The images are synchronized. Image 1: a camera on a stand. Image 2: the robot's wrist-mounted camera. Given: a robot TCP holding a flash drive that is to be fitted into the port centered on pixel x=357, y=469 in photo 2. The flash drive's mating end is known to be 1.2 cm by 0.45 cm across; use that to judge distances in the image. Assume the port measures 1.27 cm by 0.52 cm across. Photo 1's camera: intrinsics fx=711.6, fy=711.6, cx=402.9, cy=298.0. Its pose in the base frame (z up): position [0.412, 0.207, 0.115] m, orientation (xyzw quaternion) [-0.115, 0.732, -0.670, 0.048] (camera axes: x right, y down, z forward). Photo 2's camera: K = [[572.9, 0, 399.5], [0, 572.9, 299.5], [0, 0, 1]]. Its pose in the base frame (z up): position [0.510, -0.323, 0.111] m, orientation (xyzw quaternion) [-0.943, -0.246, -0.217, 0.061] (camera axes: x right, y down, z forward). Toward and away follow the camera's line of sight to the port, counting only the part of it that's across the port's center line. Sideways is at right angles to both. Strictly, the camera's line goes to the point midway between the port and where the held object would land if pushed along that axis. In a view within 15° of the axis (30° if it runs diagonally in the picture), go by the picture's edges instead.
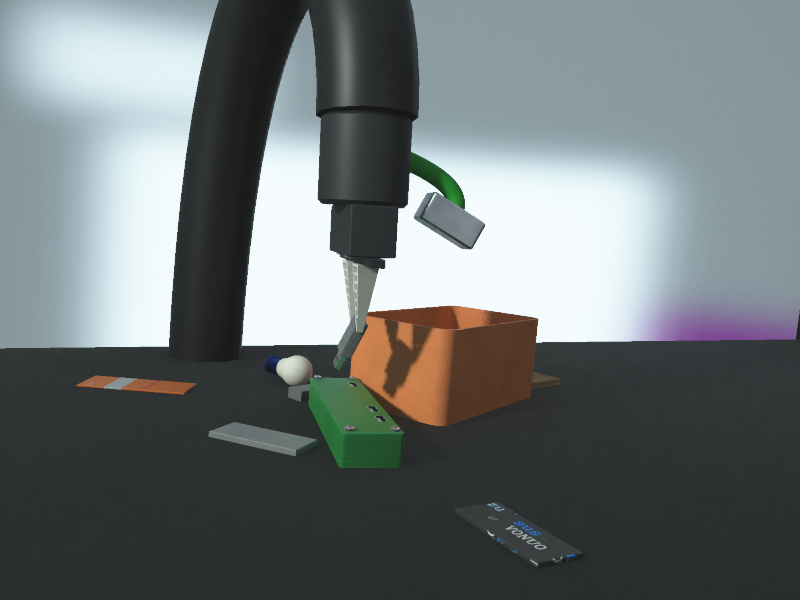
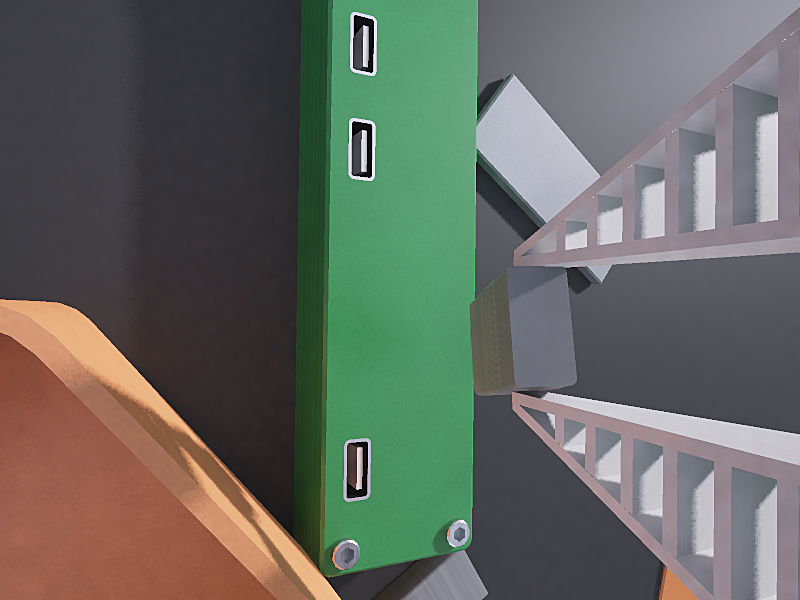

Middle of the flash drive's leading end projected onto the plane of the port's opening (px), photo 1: (334, 392)
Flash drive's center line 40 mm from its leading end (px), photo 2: (540, 325)
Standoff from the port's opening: 20.2 mm
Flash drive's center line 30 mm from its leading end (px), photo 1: (354, 332)
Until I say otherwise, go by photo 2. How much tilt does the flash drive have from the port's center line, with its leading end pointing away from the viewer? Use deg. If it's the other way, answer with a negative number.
24
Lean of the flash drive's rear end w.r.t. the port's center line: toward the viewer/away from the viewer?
Toward
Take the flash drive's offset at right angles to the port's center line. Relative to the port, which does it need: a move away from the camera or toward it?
toward
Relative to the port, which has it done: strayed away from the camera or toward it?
away
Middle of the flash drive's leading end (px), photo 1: (336, 366)
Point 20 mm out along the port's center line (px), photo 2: (394, 495)
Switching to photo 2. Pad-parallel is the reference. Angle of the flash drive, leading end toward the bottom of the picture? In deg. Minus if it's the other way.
11
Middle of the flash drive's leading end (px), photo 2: (481, 354)
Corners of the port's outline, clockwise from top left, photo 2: (347, 443), (368, 441), (367, 495), (346, 498)
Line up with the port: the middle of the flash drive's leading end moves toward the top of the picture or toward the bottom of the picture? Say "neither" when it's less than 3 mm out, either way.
Down
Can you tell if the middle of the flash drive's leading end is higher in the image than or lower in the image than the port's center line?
Higher
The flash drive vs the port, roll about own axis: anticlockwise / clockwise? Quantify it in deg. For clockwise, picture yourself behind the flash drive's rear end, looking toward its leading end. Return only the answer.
0 degrees
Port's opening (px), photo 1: (353, 384)
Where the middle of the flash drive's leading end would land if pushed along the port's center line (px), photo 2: (435, 347)
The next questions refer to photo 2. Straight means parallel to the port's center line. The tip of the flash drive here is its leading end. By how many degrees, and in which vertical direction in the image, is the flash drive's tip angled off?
2° down
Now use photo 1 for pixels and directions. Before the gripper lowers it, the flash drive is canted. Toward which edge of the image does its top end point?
Right
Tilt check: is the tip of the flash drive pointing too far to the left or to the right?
left
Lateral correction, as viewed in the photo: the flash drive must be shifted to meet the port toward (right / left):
Right
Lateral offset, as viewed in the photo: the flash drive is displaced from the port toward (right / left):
Left
